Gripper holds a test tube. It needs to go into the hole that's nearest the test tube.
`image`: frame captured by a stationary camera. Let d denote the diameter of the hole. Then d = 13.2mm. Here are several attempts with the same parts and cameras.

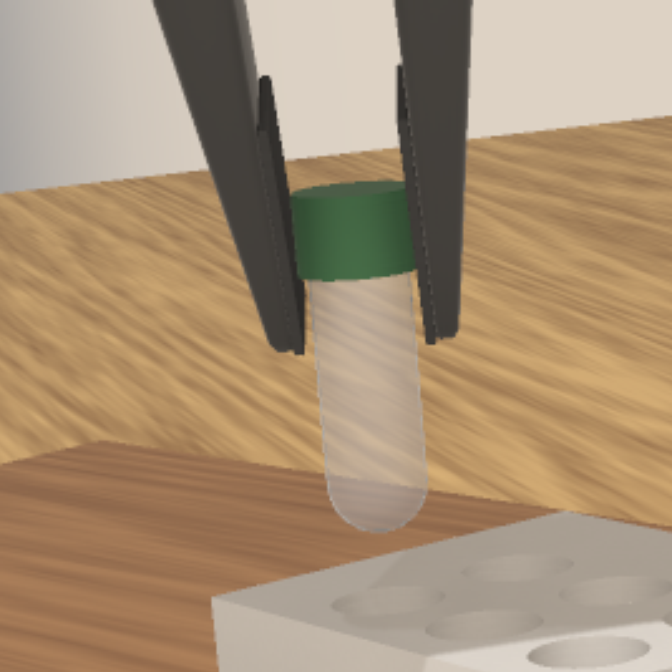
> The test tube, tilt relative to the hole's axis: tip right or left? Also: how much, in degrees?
0°
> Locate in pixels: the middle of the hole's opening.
(388, 600)
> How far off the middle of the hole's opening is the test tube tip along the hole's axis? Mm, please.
8.3 mm

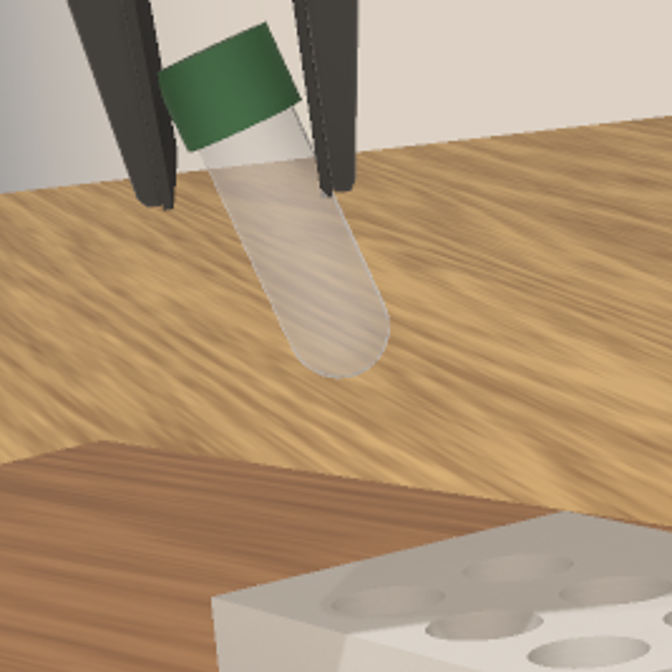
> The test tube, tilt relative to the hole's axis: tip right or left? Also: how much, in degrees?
20° right
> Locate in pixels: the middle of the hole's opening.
(388, 600)
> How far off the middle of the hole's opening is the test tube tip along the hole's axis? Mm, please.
27.5 mm

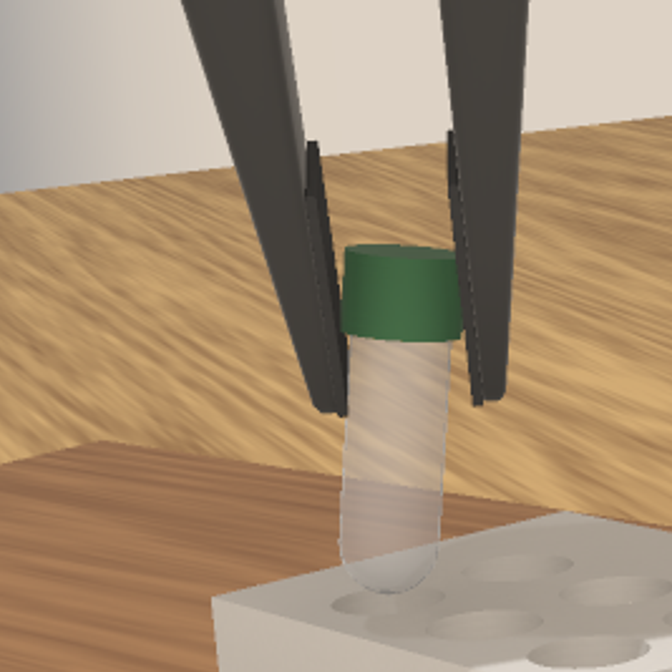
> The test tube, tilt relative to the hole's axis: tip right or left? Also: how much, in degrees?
8° left
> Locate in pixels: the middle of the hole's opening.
(388, 600)
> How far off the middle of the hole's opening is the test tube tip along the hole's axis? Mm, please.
1.4 mm

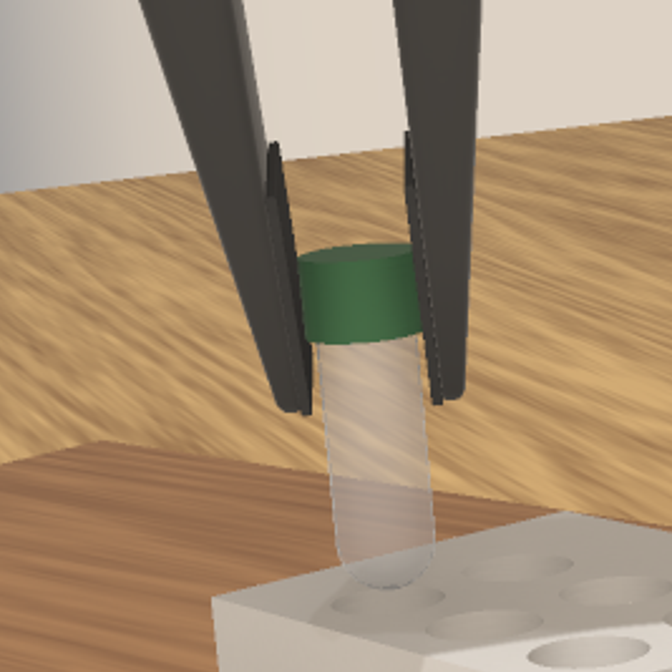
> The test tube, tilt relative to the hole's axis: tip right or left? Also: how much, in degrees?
0°
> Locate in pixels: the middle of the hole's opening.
(388, 600)
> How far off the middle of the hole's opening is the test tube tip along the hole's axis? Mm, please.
0.9 mm

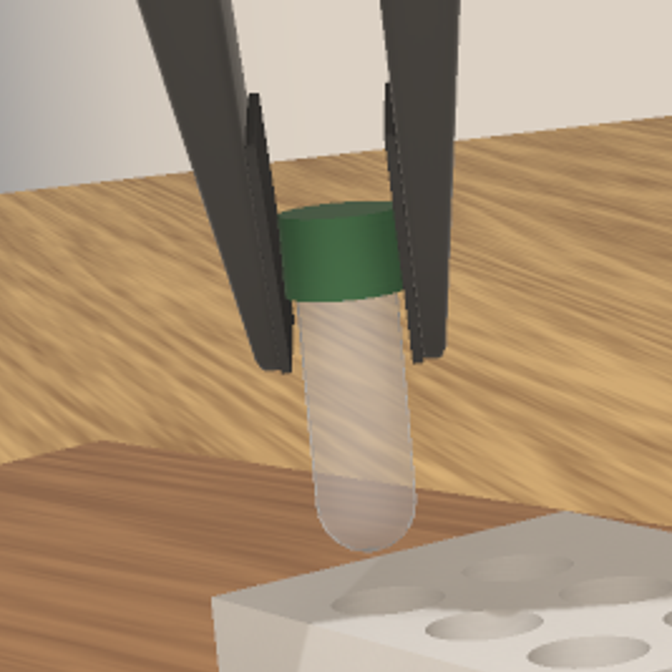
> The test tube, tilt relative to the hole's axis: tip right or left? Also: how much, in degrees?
0°
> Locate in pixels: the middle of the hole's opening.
(388, 600)
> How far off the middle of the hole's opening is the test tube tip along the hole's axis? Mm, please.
6.1 mm

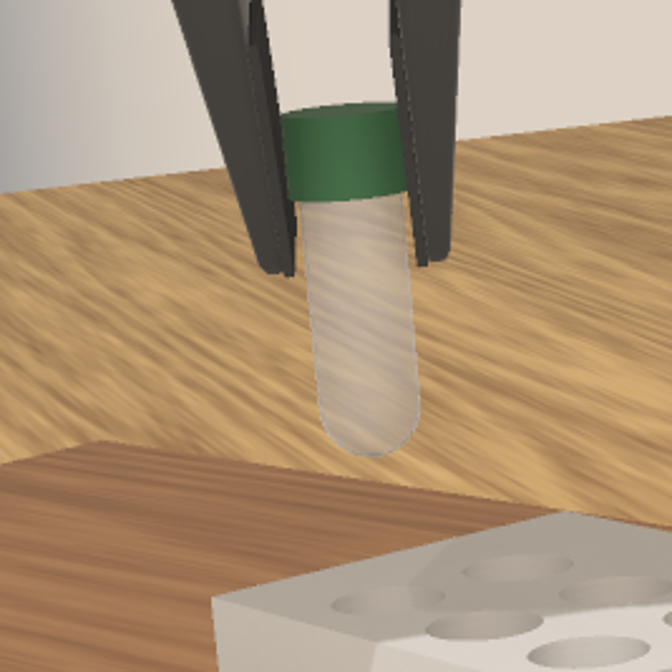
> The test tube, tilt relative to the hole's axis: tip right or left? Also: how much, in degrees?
0°
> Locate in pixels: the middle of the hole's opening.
(388, 600)
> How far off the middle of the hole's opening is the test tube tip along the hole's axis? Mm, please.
17.1 mm

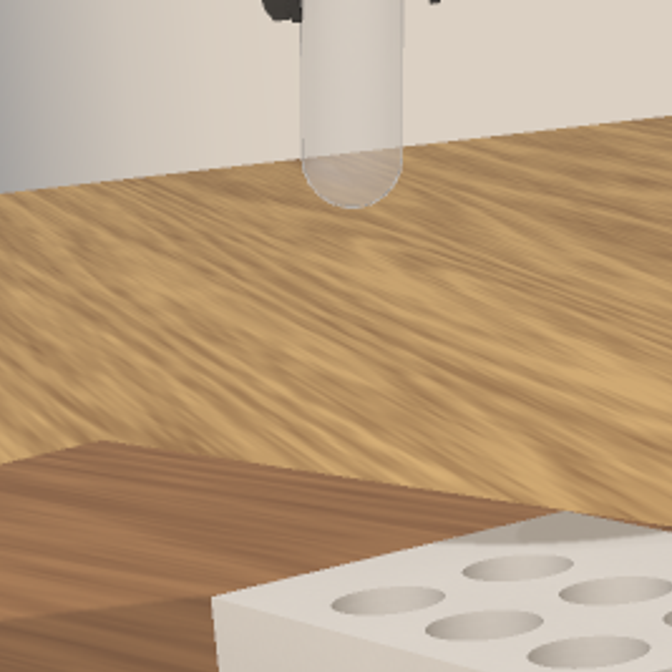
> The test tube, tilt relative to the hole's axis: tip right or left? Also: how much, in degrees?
5° left
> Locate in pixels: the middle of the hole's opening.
(388, 600)
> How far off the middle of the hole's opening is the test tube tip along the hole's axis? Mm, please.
44.8 mm

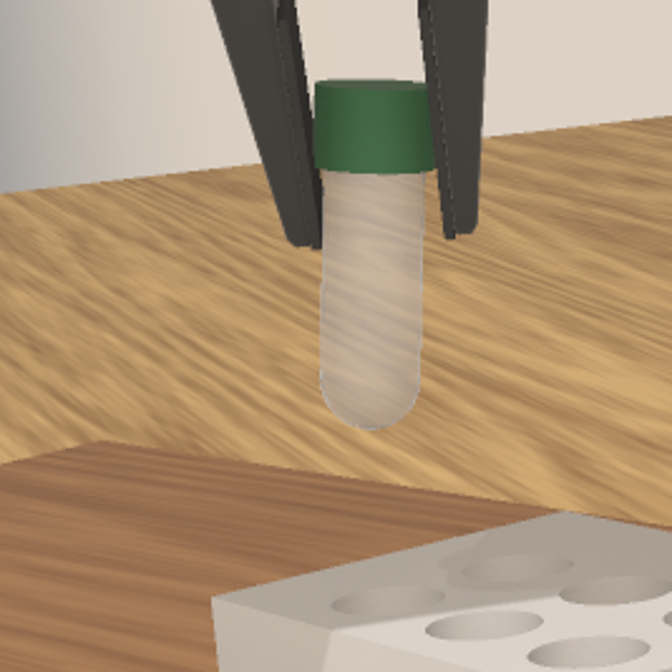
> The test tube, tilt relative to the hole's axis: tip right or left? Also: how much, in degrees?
6° left
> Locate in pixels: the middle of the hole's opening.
(388, 600)
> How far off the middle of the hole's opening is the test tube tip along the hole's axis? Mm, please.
19.3 mm
